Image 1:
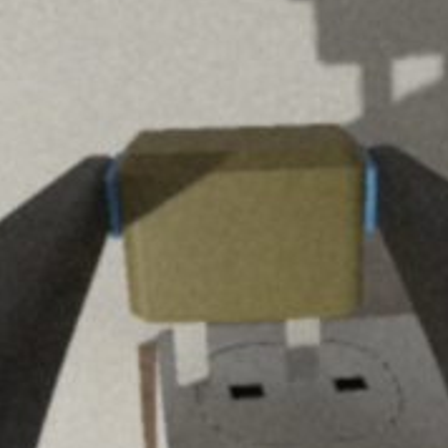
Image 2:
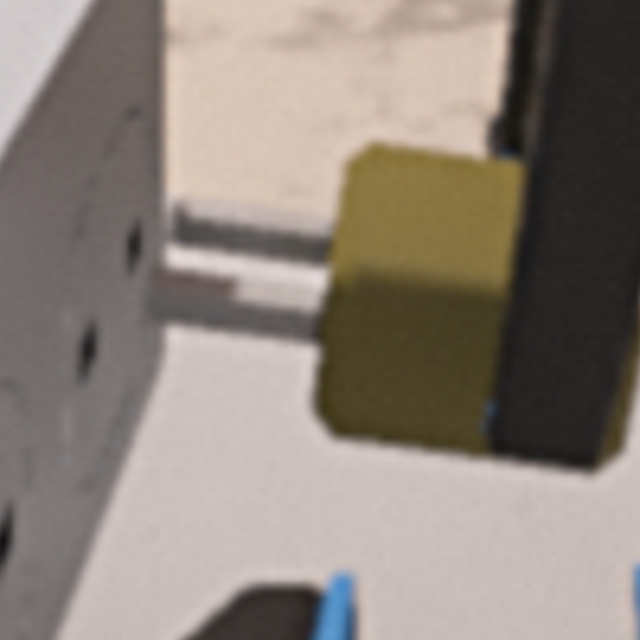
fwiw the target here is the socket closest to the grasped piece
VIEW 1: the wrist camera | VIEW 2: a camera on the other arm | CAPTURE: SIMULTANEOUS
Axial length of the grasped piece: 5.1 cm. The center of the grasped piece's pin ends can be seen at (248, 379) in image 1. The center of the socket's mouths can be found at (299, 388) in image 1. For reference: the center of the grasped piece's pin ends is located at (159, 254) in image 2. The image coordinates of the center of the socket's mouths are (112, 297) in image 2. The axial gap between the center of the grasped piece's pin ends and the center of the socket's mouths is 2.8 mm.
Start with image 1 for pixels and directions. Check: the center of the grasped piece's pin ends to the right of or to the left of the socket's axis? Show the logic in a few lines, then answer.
Tip at (248, 379), socket at (299, 388)
Gap along the axis ≈ 2.8 mm
Pushed straight in, it lands at (247, 390)
Its miss has a component of 51.4 px to the left
Scale that way ≈ 4.84 px/mm
Offset = 51.4 / 4.84 = 10.6 mm
=> left
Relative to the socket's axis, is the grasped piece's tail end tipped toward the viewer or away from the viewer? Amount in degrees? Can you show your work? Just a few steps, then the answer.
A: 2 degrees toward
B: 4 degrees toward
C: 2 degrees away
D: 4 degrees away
Tip at (248, 379)
50 mm back along its center line: (240, 145)
If it were straight, that would be at (263, 152)
The difference has a component of 6.3 px away from the viewer
At about 2.06 px/mm, that's 6.3 / 2.06 = 3.1 mm
Its tail end leans asin(3.1 / 50) = 4° that way, so its tip points toward the viewer
=> D
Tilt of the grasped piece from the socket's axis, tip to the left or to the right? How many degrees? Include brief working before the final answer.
Tip at (248, 379)
50 mm back along its center line: (240, 145)
If it were straight, that would be at (263, 152)
The difference has a component of 24.2 px to the left
At about 5.63 px/mm, that's 24.2 / 5.63 = 4.3 mm
Its tail end leans asin(4.3 / 50) = 5° that way, so its tip points to the right
=> 5 degrees right
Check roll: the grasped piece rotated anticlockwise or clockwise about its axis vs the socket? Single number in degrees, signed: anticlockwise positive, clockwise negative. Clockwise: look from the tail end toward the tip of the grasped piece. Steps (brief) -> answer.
Across its tip, its midline runs from (178, 381) to (317, 376)
Matched to the socket, that would run from (179, 386) to (315, 371)
So it's rolled about 8° clockwise
=> -8
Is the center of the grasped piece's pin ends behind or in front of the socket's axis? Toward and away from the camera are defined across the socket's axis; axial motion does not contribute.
in front
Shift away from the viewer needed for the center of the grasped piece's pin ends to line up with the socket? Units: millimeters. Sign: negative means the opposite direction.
2.1
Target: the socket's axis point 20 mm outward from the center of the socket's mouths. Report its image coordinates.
(308, 308)
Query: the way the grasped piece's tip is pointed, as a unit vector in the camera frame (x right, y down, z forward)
[0.03, 0.96, 0.26]
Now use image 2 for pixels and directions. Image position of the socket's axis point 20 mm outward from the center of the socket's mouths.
(302, 317)
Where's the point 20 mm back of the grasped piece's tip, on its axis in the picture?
(342, 281)
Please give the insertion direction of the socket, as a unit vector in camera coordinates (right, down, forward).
[-0.99, -0.11, 0.02]
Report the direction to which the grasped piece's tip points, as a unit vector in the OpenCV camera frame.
[-0.99, -0.14, -0.08]
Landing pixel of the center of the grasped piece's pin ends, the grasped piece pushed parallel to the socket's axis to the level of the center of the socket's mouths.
(134, 252)
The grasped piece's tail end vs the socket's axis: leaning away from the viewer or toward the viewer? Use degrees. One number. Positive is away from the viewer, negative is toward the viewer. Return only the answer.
6
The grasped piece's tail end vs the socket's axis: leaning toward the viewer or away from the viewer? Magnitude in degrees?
6 degrees away
